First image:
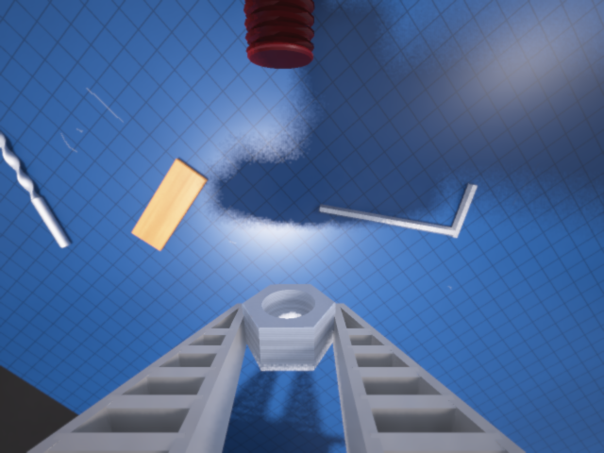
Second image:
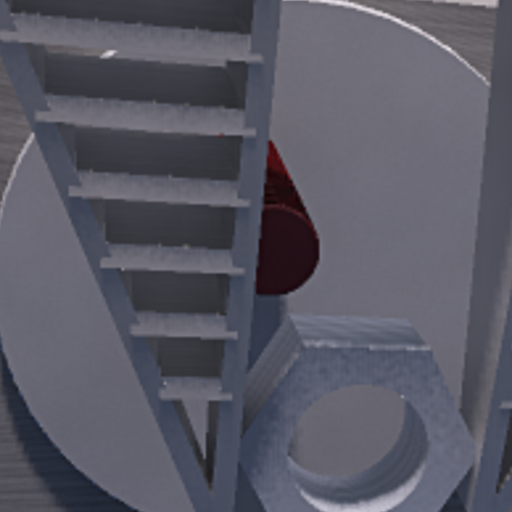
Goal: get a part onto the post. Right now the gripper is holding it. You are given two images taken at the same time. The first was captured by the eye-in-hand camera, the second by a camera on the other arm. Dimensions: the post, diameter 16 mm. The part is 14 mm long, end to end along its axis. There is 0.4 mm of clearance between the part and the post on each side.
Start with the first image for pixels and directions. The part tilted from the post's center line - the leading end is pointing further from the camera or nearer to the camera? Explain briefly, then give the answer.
If it were straight, the part would be seen about 124° from end-on
It's seen about 121° from end-on
Its tail end leans 124 - 121 = 3° nearer to the camera, so its leading end points further from the camera
Final answer: further
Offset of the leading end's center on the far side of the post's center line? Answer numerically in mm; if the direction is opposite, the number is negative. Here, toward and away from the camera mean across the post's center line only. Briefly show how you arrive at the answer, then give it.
The first image: leading end at [288, 302], post at [280, 60]
The second image: leading end at [339, 414], post at [273, 252]
Let g be the gap along the axis, d the offset away from the first image's camera, and s the offset to the right in the first image
s ≈ 0.8 mm
In the first image it looks 64.1 mm out along the axis: 0.97 g + 0.26 d = 64.1
In the second image it looks 21.7 mm out along the axis: 0.32 g + 0.84 d + 0.45 s = 21.7
Solving: g = 66.0 mm, d = 0.3 mm
Final answer: 0.3
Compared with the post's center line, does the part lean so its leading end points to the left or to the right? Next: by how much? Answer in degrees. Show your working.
Leading end at [288, 302]
10 mm back along its center line: [289, 330]
If it were straight, that would be at [289, 328]
The difference has a component of 0.2 px to the right
At about 3.07 px/mm, that's 0.2 / 3.07 = 0.1 mm
Its tail end leans asin(0.1 / 10) = 1° that way, so its leading end points to the left
Final answer: left, 1°
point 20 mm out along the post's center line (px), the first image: [282, 149]
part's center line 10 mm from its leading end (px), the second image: [353, 441]
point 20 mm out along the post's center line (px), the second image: [288, 291]
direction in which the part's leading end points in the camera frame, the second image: [-0.26, -0.33, 0.91]
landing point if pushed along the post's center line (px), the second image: [278, 255]
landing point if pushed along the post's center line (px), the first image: [284, 61]
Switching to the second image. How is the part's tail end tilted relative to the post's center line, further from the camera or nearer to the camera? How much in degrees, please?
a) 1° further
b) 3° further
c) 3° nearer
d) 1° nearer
c
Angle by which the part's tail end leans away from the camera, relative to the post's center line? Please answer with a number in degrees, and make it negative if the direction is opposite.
-3
